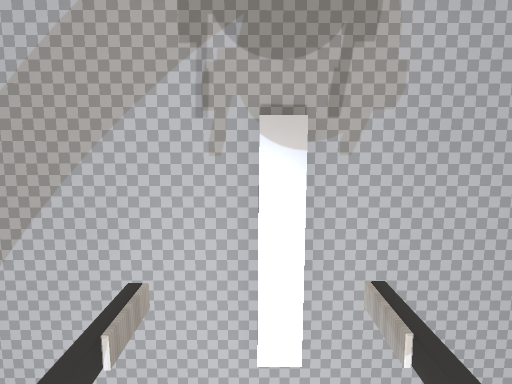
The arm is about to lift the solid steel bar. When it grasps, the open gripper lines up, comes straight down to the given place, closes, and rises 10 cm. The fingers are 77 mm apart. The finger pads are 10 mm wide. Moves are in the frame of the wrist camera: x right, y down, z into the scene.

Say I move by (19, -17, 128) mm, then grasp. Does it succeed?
Yes

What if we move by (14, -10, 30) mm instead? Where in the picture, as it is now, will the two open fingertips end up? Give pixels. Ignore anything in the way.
(202, 253) and (374, 251)

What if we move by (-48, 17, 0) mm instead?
(17, 342) and (231, 341)

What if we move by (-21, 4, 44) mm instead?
(133, 276) and (291, 275)

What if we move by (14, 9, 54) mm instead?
(207, 281) and (357, 280)
